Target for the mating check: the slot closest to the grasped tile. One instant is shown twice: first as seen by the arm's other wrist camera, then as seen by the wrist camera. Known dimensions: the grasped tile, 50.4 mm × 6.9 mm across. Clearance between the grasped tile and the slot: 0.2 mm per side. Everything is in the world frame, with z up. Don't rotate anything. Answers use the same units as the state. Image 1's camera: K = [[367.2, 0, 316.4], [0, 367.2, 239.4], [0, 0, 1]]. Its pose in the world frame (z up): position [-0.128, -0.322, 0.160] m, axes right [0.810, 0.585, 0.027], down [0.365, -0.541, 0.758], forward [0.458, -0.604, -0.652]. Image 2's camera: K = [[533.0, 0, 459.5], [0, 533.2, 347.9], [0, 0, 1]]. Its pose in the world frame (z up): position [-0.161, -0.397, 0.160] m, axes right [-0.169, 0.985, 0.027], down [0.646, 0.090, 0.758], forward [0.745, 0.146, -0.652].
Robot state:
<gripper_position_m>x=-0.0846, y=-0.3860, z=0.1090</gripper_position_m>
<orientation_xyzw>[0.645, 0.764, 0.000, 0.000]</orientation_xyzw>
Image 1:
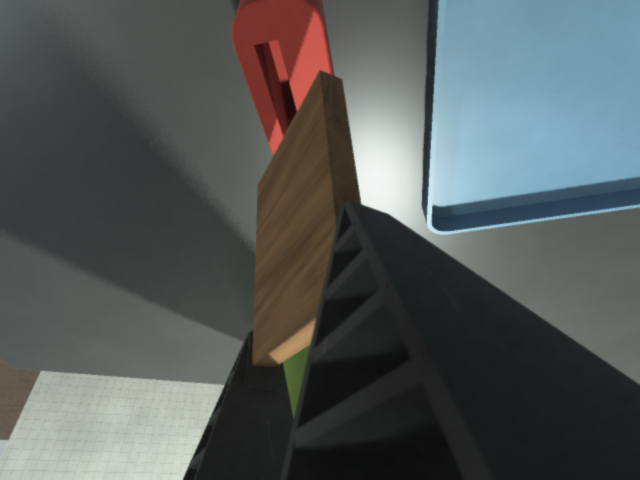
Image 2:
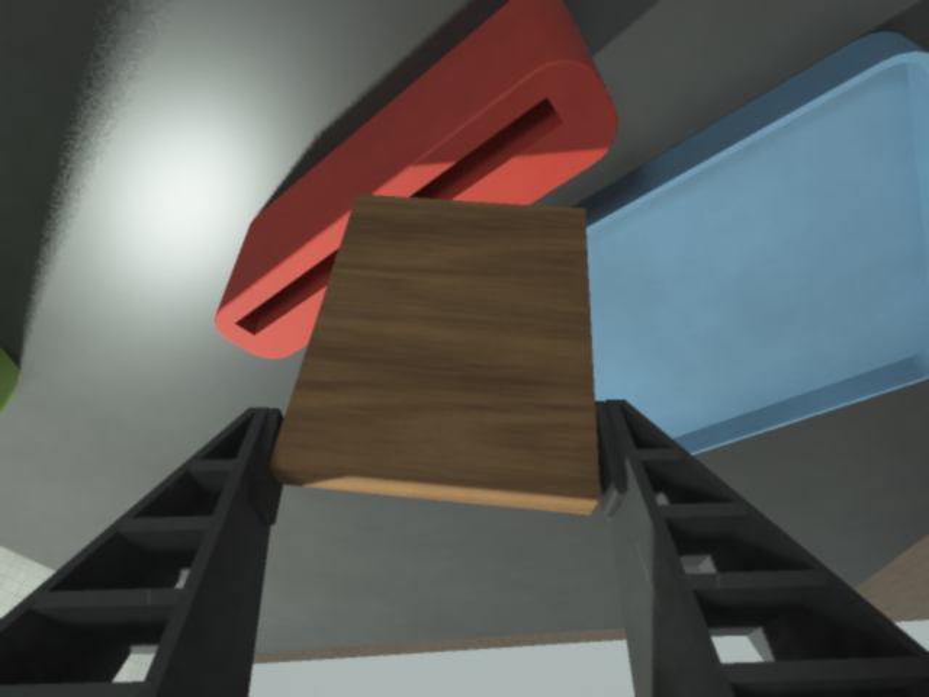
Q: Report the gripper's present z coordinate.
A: 0.1090 m
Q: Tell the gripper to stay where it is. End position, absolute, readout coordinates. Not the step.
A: x=-0.0846, y=-0.3860, z=0.1090
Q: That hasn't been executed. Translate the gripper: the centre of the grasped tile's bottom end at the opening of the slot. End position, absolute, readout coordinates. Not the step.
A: x=-0.0860, y=-0.3875, z=0.0964
